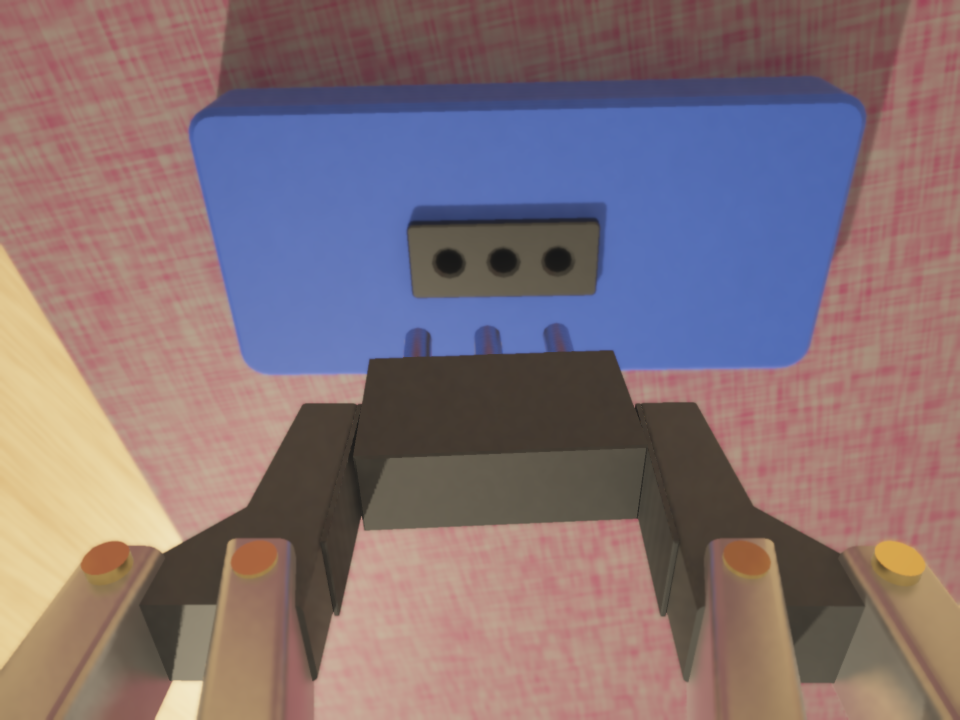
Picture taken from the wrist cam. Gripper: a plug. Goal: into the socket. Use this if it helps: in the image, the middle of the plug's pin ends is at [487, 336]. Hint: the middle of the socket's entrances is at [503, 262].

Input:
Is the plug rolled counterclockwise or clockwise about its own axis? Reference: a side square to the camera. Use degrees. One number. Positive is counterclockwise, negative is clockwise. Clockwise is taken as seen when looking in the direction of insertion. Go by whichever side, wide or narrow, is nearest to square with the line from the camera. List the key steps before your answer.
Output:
Across its leading end, its midline runs from [406, 339] to [568, 334]
Square to the camera, that would run from [406, 344] to [568, 329]
So it's rolled about 4° clockwise
Answer: -4
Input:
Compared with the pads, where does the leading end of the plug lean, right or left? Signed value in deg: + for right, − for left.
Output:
-3
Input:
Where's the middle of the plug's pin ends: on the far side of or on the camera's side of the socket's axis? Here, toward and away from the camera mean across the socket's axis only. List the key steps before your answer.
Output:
Leading end at [487, 336], socket at [503, 262]
Gap along the axis ≈ 36.9 mm
Pushed straight in, it lands at [489, 249]
Its miss has a component of 12.5 px towards the camera
Scale that way ≈ 4.2 px/mm
Offset = 12.5 / 4.2 = 3.0 mm
Answer: camera's side
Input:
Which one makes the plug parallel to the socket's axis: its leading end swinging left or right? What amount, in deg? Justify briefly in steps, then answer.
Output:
Leading end at [487, 336]
30 mm back along its center line: [497, 447]
If it were straight, that would be at [485, 447]
The difference has a component of 12.8 px right
At about 7.16 px/mm, that's 12.8 / 7.16 = 1.8 mm
Its back end leans asin(1.8 / 30) = 3° that way, so its leading end points left
Answer: 3° right
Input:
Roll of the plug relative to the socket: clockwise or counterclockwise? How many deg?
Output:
1° clockwise
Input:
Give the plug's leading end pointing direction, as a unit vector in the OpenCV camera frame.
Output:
[-0.05, -0.53, 0.84]
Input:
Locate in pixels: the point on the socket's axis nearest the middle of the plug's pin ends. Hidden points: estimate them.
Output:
[505, 351]
